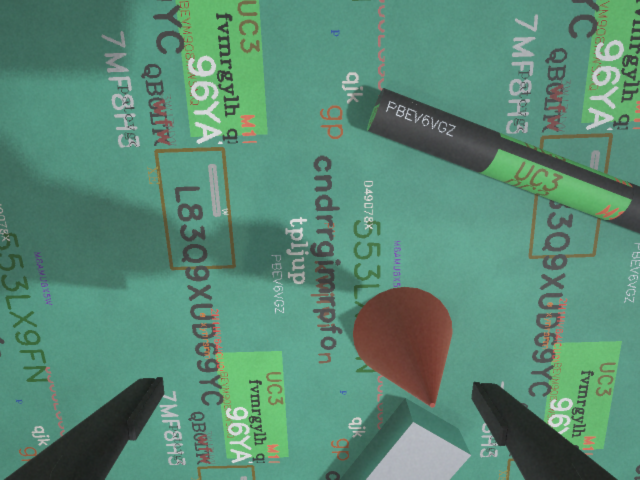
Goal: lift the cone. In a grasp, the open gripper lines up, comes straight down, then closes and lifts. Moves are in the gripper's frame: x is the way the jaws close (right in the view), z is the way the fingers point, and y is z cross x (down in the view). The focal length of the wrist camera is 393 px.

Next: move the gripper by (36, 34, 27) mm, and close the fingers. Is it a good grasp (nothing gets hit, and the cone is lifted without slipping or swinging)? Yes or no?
No

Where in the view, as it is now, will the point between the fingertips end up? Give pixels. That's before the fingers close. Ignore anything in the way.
(410, 422)
